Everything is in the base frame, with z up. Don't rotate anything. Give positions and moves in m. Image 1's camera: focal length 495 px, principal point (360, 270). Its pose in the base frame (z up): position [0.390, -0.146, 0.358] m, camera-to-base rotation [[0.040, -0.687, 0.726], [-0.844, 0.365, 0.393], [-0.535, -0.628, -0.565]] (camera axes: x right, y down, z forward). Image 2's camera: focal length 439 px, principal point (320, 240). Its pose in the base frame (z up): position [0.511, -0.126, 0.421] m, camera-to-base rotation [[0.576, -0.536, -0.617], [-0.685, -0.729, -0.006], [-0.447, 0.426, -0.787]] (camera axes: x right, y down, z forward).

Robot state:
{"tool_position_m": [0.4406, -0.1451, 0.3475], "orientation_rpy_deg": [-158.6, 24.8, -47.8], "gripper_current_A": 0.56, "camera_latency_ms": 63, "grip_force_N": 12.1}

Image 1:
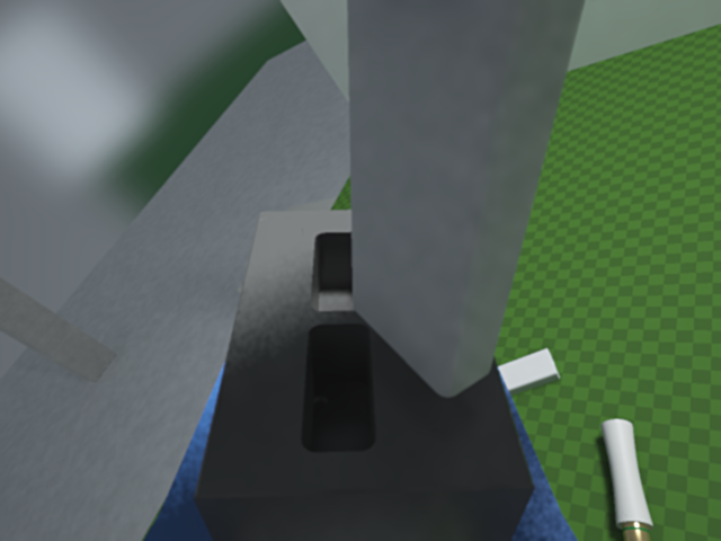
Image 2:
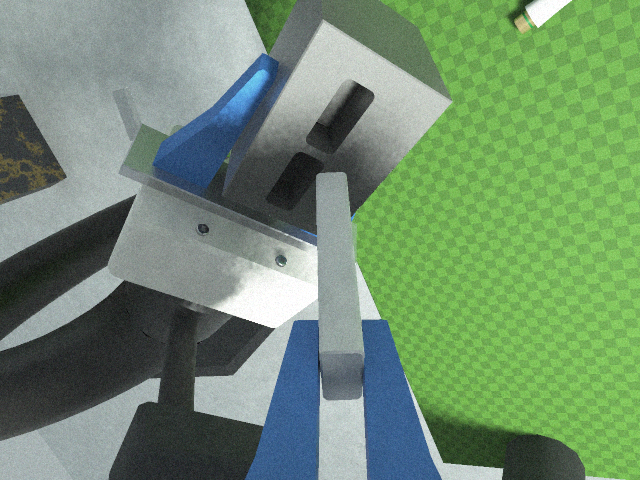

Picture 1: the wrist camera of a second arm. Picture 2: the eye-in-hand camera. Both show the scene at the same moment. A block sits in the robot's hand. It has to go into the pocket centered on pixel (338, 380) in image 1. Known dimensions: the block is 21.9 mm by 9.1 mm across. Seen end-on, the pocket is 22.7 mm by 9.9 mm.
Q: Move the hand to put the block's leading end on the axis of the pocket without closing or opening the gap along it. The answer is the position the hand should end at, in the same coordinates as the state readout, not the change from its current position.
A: [0.4363, -0.1357, 0.3537]
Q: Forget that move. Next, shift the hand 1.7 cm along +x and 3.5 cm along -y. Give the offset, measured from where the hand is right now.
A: [0.0170, -0.0350, 0.0000]
